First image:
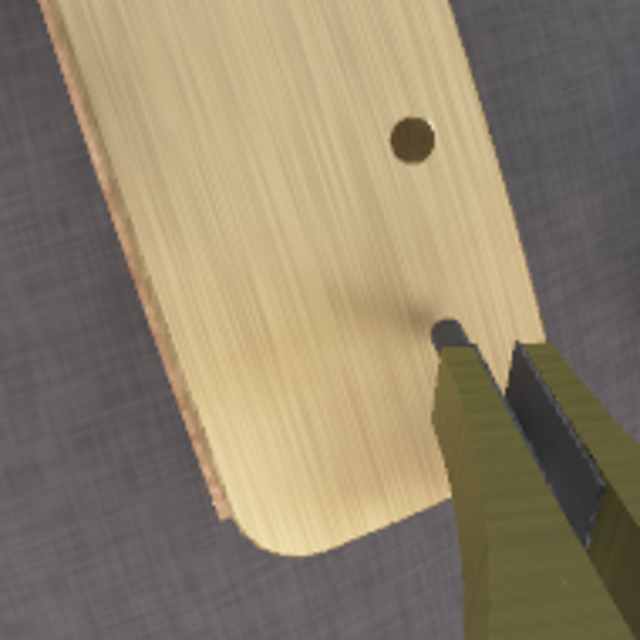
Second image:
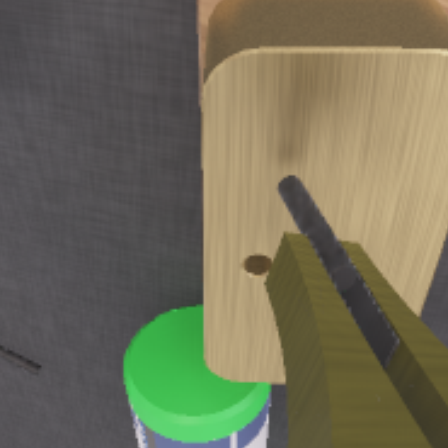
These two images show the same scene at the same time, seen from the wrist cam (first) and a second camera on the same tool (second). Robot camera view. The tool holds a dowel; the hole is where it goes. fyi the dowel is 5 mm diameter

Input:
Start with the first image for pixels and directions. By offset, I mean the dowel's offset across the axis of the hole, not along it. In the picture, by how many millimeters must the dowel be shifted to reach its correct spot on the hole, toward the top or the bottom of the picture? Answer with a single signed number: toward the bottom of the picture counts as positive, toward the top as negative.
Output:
-25.1 mm
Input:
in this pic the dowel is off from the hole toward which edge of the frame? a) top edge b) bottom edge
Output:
b
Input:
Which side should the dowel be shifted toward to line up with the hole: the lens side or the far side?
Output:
the lens side
